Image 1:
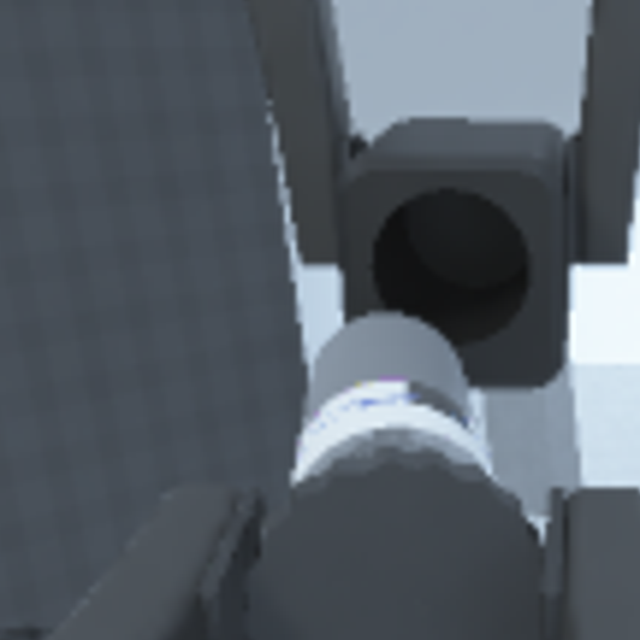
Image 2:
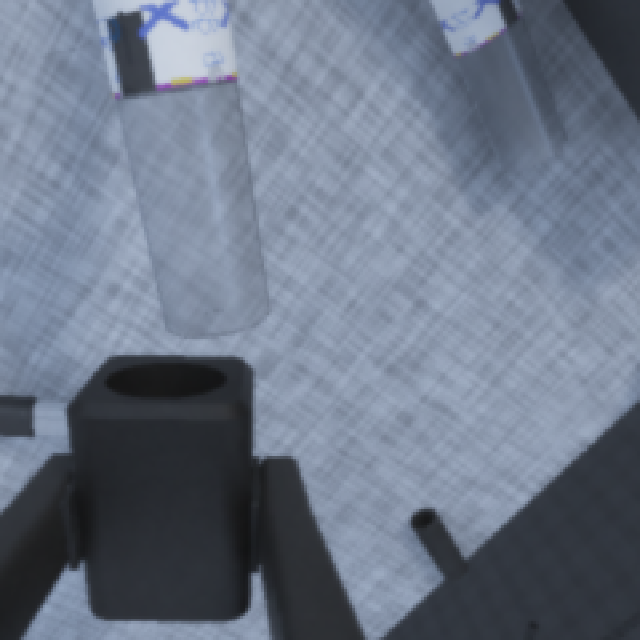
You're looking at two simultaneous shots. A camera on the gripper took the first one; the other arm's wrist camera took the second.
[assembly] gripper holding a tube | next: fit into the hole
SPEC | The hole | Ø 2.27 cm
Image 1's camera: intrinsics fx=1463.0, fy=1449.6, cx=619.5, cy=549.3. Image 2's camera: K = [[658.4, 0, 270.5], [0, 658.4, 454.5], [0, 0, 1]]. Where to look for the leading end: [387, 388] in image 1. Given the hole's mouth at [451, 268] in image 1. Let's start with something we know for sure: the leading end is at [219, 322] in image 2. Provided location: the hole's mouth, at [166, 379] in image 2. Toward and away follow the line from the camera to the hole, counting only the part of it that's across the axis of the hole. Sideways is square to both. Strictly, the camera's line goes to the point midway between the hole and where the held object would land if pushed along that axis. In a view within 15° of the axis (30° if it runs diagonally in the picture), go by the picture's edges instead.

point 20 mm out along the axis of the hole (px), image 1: [436, 301]
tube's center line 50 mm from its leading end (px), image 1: [394, 491]
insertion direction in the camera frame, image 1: [-0.01, -0.39, 0.92]
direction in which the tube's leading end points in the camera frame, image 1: [-0.16, -0.33, 0.93]
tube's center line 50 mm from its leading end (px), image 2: [167, 39]
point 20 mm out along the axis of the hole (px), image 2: [160, 270]
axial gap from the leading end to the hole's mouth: 7 mm
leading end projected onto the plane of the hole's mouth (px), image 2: [219, 357]
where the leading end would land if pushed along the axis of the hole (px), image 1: [394, 374]
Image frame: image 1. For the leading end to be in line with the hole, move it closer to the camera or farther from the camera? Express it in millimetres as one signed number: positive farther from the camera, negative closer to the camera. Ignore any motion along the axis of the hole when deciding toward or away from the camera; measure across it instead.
-18
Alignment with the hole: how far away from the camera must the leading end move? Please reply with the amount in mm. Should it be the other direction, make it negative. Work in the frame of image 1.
-18
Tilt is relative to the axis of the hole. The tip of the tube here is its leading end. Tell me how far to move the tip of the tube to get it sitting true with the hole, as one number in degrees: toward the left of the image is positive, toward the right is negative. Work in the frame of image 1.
-6.4°
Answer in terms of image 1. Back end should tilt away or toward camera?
away
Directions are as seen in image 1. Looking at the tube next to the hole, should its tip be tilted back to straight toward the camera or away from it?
Its tip should be tilted back toward the camera.
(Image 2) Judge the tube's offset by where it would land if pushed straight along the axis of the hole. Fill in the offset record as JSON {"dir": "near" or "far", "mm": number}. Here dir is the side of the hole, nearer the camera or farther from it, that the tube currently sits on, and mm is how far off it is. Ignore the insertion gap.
{"dir": "far", "mm": 15}
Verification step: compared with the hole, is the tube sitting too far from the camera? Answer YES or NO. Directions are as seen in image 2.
YES
